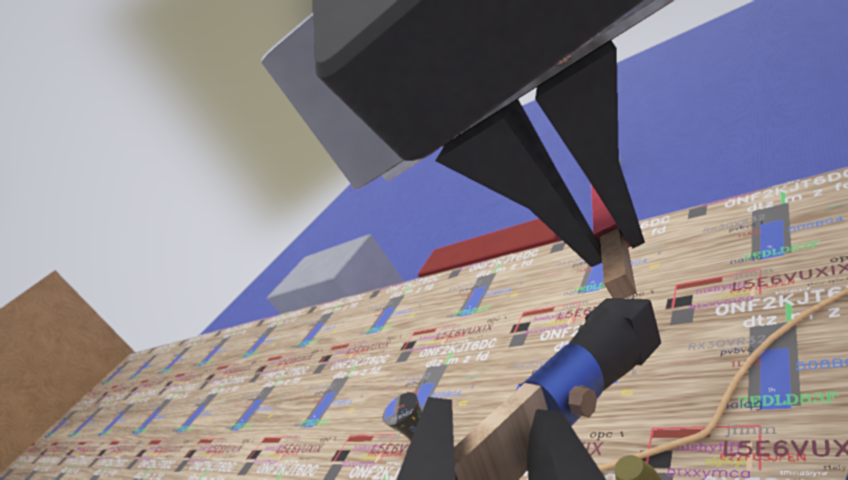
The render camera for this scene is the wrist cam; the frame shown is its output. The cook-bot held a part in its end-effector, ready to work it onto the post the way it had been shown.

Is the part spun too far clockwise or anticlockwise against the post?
clockwise
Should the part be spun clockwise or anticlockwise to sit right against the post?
anticlockwise
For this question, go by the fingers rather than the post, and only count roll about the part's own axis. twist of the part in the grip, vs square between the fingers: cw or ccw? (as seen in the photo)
ccw
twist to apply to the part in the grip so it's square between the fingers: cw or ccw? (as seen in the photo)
cw
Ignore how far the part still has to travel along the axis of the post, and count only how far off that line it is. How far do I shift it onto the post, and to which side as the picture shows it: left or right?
2.1 mm to the left
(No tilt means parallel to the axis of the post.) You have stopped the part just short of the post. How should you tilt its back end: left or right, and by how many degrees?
Right, 30°
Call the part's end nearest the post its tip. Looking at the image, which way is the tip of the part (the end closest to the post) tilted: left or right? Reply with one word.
right
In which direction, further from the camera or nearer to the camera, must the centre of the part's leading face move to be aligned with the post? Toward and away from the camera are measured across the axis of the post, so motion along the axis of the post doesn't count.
Further
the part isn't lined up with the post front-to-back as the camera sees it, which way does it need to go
back, away from the camera
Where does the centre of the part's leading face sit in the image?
(633, 320)
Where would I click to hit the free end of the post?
(620, 288)
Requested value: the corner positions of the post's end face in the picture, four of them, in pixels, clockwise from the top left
(603, 283), (625, 274), (636, 293), (614, 302)
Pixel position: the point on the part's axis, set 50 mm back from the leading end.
(518, 433)
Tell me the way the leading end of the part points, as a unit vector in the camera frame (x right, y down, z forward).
[0.69, -0.38, 0.61]
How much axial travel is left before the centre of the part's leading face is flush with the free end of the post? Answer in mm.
24.5 mm
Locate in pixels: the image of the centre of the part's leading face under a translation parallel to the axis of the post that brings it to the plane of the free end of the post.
(626, 279)
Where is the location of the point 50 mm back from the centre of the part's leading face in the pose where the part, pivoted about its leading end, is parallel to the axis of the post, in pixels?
(655, 459)
